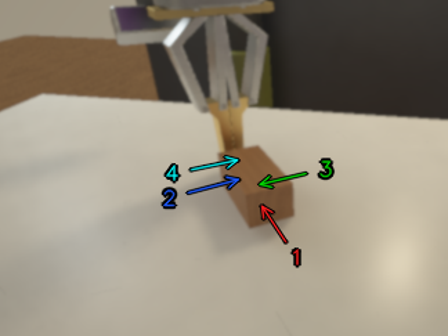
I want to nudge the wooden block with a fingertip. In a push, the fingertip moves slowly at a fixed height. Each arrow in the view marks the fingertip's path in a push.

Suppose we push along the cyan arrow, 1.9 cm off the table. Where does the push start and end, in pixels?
From (191, 169) to (237, 160)

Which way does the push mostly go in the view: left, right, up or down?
right

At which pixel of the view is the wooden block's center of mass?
(254, 183)

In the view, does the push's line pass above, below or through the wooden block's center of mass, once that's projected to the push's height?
Above it

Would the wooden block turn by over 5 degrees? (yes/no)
yes
